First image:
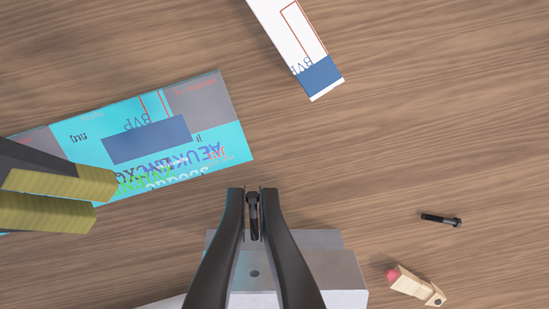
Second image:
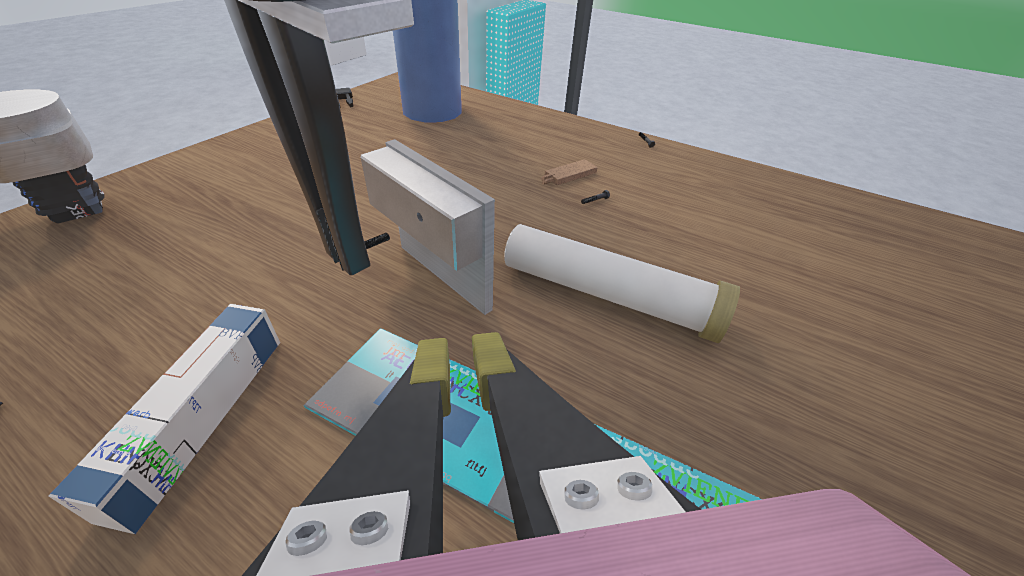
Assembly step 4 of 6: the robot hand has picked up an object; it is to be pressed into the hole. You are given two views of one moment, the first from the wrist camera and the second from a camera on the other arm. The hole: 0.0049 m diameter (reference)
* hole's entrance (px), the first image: (254, 273)
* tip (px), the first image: (254, 238)
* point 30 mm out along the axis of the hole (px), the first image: (255, 221)
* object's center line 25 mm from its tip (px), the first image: (252, 195)
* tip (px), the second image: (387, 236)
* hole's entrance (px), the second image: (419, 217)
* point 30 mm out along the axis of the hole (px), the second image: (365, 240)
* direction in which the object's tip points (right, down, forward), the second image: [0.67, -0.42, 0.62]
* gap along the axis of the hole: 19 mm
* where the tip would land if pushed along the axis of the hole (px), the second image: (420, 221)
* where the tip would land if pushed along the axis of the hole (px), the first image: (254, 269)

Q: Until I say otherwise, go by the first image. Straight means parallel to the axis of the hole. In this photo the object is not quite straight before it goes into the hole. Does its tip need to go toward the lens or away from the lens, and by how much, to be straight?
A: Toward the lens, 4.6°

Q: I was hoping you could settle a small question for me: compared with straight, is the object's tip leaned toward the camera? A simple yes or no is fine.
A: No

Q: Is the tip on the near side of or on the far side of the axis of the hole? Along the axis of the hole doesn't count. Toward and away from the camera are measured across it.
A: far side

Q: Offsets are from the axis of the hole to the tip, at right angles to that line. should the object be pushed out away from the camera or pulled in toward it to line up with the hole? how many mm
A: pulled in toward the camera, 3 mm

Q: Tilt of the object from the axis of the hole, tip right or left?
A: right
